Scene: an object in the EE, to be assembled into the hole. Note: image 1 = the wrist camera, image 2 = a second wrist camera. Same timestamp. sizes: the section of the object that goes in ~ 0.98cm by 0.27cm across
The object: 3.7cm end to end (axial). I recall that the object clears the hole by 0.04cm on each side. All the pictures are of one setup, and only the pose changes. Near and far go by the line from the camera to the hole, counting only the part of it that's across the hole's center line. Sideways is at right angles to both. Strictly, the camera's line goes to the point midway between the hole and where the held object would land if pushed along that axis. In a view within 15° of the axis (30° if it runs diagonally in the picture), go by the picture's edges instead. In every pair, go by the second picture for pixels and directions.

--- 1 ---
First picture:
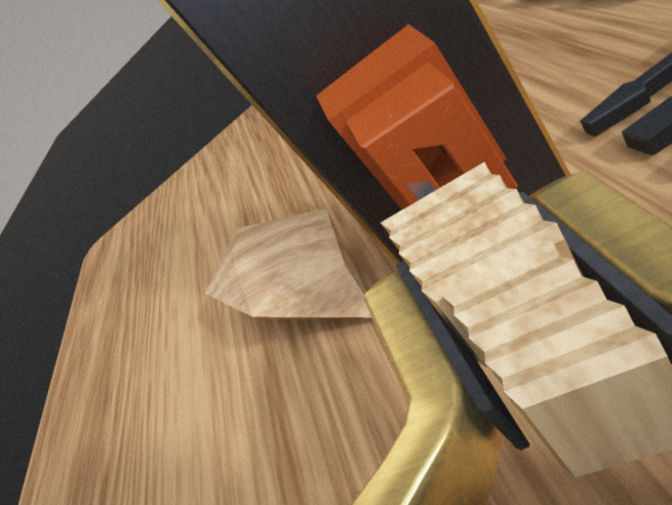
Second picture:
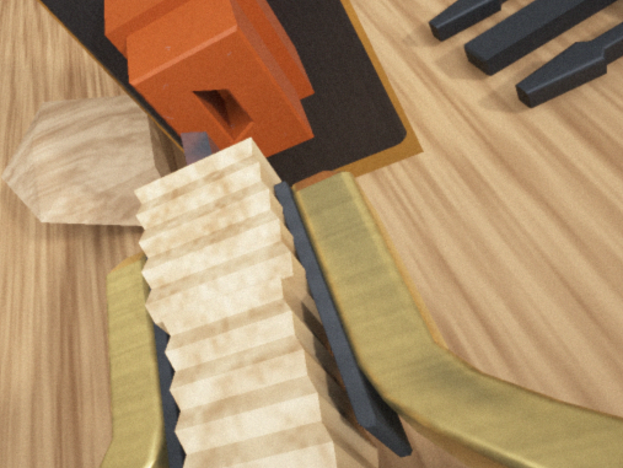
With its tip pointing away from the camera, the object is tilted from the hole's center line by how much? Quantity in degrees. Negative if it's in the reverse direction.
+2
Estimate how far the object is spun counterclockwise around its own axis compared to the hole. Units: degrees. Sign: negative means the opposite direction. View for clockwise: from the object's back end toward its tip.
-3
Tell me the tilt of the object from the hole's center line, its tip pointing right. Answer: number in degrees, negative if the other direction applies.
-2

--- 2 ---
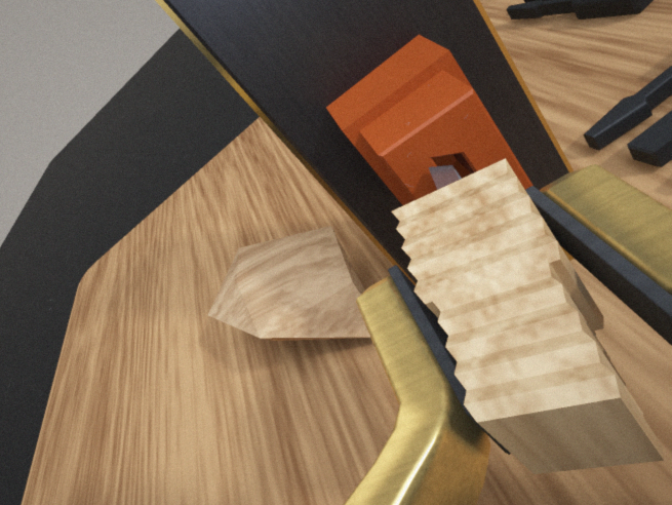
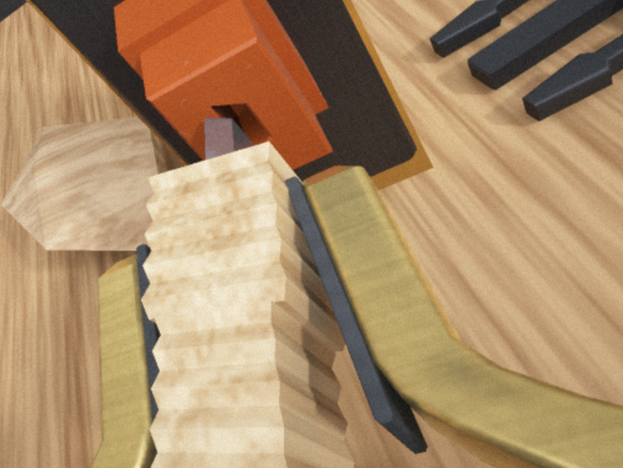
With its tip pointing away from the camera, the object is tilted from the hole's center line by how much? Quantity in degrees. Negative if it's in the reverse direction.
-6
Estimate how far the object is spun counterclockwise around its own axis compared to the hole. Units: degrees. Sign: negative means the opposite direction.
0
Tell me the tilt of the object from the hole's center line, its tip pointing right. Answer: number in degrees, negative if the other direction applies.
+11

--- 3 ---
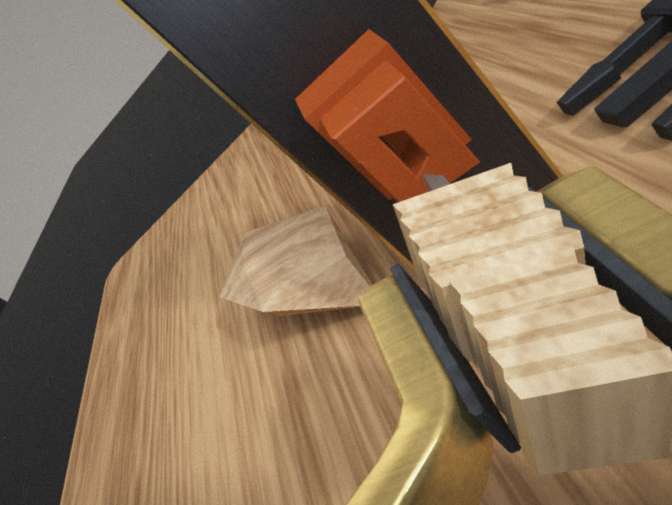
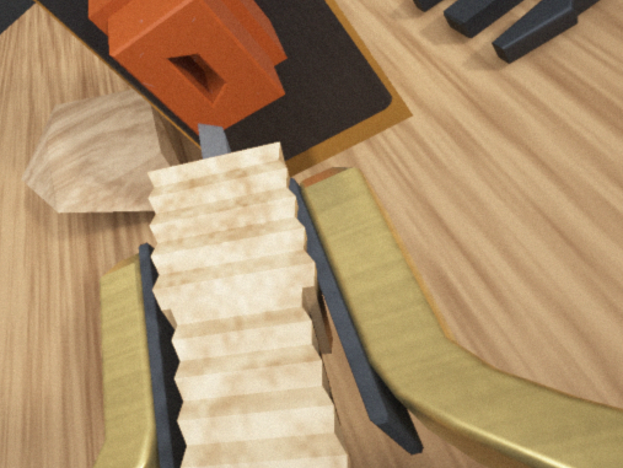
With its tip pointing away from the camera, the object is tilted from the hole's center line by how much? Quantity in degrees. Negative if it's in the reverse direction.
-1
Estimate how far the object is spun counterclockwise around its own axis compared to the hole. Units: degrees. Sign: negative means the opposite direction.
-20
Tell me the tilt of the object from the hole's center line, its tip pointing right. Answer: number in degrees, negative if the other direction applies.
+3
